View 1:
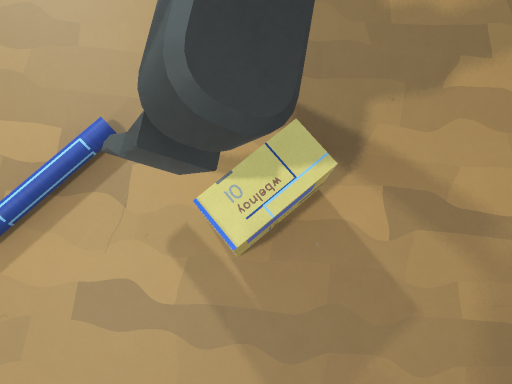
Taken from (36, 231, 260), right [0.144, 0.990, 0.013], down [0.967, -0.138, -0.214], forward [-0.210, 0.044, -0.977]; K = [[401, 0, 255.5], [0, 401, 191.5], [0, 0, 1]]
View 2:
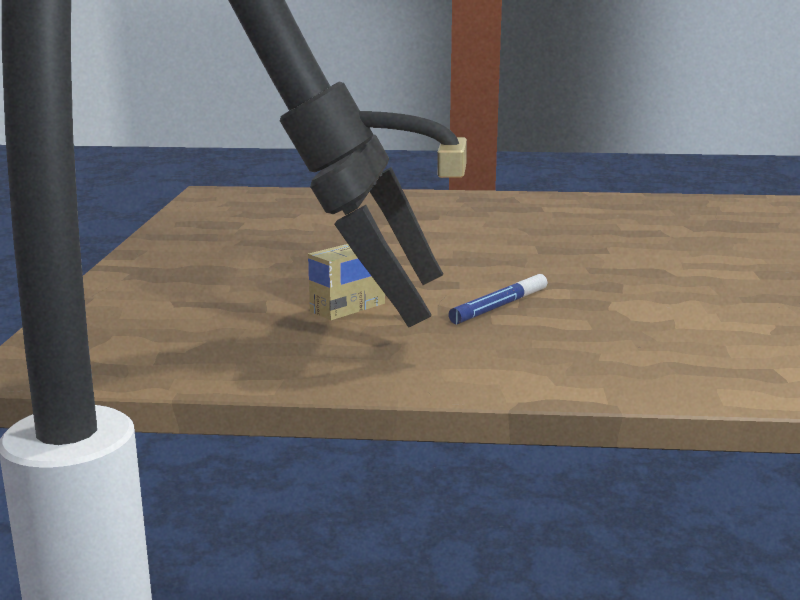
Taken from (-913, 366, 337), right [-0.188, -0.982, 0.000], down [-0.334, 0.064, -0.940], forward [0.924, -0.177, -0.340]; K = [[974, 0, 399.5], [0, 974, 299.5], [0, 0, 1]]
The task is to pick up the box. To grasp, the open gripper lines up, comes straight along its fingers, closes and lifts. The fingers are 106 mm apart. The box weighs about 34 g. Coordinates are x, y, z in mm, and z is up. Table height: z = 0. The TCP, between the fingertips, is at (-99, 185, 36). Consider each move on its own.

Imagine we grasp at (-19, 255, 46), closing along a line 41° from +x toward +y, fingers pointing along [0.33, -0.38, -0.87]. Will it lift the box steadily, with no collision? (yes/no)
yes

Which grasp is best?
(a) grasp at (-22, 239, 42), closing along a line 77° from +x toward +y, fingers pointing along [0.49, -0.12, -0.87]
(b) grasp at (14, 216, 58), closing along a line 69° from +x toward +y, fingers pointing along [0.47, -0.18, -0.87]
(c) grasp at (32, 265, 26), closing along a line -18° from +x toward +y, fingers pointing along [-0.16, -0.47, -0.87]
(a)

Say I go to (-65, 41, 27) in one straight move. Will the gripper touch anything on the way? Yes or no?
No

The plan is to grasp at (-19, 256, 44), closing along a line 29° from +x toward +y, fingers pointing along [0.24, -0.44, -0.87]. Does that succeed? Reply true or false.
true

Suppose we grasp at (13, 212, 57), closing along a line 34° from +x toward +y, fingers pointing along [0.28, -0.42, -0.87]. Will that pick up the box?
Yes.

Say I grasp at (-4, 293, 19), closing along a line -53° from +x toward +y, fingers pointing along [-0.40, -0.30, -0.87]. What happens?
The fingers miss it, and close on air.
